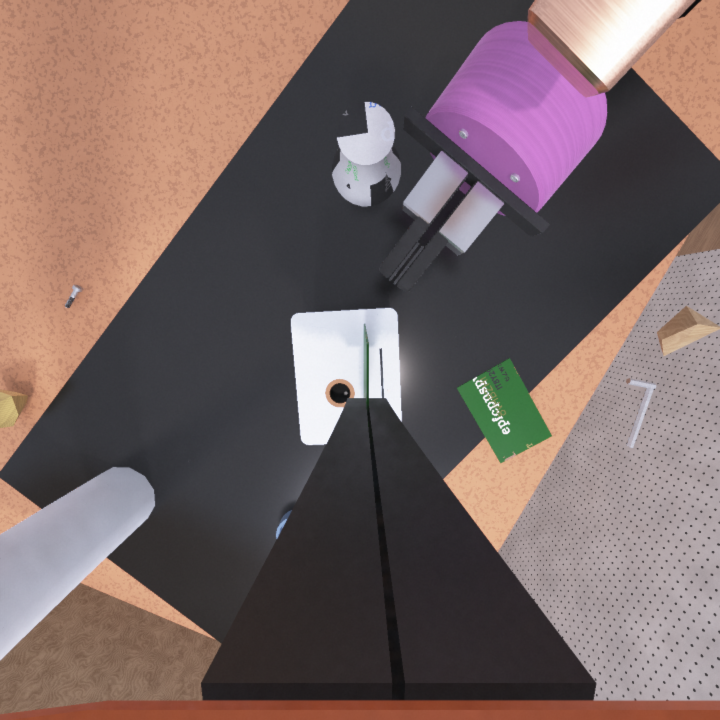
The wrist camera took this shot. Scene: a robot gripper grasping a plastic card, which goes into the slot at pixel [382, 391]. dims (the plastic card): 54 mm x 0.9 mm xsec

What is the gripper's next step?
Swing the plastic card's rear end 2° up in the image, pivoting on its leading end. Roll it 3° counterclockwise, as seen from its rear end. Shift the plastic card 11.6 mm right and 15.7 mm down in the image. Then push it straight in.
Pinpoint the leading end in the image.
[364, 367]
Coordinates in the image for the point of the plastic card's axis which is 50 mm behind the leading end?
[365, 389]
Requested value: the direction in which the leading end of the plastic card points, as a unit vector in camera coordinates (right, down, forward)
[0.00, -0.19, 0.98]
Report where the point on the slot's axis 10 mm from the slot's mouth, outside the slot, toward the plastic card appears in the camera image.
[383, 395]
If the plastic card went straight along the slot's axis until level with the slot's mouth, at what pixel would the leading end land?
[364, 366]
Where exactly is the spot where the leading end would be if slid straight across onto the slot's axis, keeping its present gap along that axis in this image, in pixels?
[382, 391]
